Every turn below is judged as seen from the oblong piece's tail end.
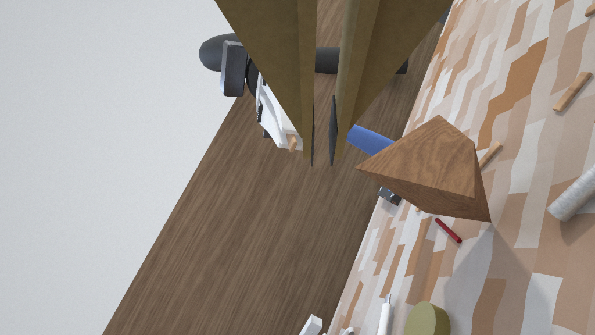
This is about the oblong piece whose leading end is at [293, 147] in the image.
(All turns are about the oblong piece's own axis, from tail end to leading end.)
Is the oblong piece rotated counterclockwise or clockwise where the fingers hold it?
Counterclockwise
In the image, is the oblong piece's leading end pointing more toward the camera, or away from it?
Toward
